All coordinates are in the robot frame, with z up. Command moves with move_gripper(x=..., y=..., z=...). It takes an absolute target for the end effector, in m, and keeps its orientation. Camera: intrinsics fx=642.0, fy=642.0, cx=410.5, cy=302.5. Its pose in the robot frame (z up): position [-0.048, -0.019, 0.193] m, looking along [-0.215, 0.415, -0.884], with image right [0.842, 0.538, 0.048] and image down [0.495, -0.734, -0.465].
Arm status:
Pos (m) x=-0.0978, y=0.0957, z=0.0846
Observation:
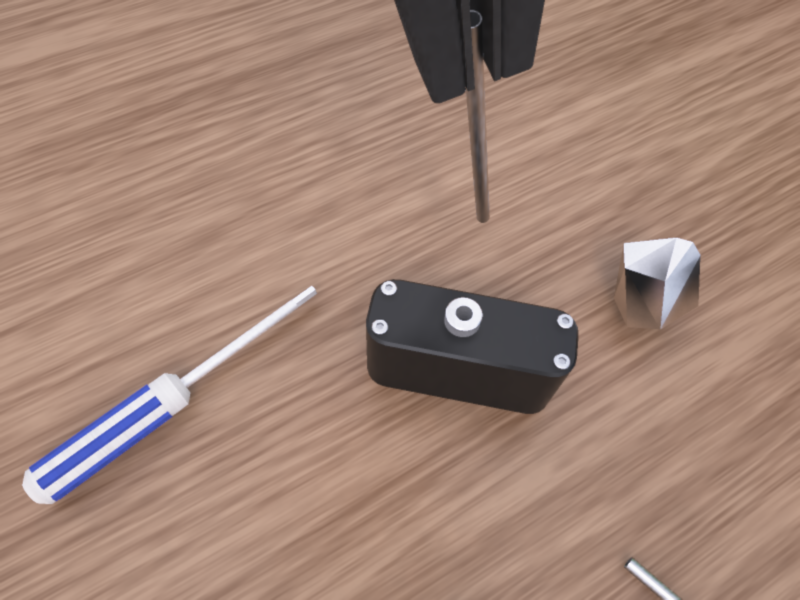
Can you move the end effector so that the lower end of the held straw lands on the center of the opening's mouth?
move_gripper(x=-0.0843, y=0.0598, z=0.0811)
